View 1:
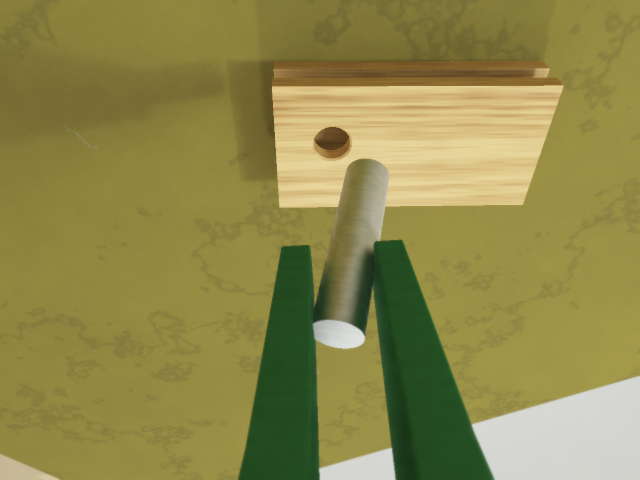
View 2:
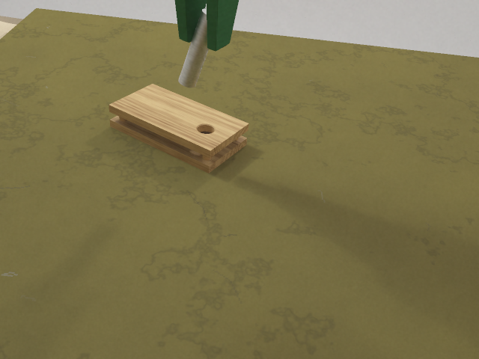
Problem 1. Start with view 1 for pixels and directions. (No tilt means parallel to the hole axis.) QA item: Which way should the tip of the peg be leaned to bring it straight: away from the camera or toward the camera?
The tip should be leaned 7° away from the camera.
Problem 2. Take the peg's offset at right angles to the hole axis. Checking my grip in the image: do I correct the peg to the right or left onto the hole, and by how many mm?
Left, 7.2 mm
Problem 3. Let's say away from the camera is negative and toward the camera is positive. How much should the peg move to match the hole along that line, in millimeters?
-9.7 mm
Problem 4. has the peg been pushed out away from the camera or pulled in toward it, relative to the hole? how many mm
pulled in toward the camera, 9.7 mm
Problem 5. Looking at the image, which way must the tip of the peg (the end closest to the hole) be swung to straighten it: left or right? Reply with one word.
left
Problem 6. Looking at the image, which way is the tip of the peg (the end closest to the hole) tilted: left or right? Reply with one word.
right
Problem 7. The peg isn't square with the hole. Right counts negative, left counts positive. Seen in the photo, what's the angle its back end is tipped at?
13°
